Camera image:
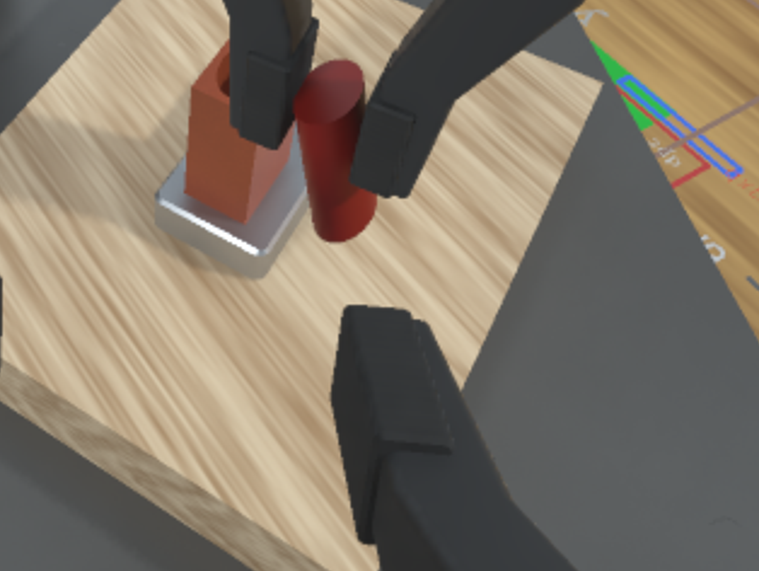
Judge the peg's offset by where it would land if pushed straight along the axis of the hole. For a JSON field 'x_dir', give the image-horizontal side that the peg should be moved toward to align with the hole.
left
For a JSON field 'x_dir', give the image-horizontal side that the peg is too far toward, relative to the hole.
right
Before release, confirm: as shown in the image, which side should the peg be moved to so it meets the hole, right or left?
Left
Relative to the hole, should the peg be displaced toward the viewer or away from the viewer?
Away from the viewer
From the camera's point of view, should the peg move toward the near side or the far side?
Toward the far side.
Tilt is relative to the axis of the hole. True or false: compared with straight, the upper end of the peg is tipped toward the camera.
False
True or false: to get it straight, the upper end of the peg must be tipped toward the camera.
True
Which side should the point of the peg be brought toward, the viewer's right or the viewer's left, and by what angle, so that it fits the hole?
The viewer's left, 13.6°
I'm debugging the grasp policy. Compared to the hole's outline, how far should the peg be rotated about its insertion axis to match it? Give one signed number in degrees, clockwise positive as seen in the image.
3.7°
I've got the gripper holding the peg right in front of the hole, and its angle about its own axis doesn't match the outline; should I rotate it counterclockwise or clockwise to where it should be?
Rotate it 3.7° clockwise.
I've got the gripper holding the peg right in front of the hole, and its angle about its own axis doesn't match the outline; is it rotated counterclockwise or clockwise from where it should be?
It's rotated 3.7° counterclockwise from where it should be.
